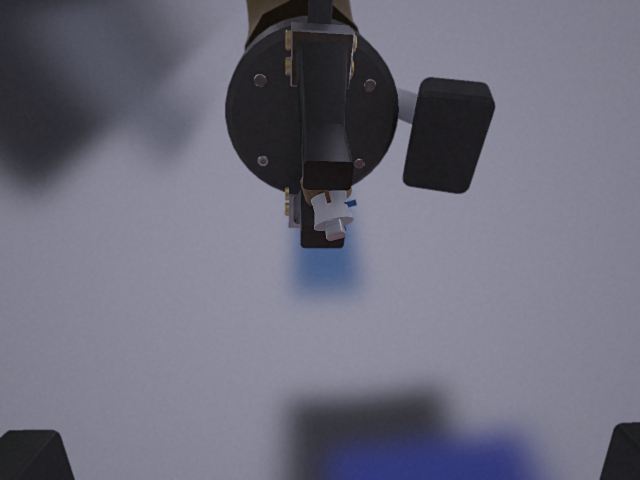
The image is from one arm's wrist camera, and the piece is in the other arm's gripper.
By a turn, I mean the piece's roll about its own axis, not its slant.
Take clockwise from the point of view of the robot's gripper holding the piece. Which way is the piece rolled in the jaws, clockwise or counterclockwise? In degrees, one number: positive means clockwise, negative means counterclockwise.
18

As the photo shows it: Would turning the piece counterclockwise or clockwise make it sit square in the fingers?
clockwise

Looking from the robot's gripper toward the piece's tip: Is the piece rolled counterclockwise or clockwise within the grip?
clockwise

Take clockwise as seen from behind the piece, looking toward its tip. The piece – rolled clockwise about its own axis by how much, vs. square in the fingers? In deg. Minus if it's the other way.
18
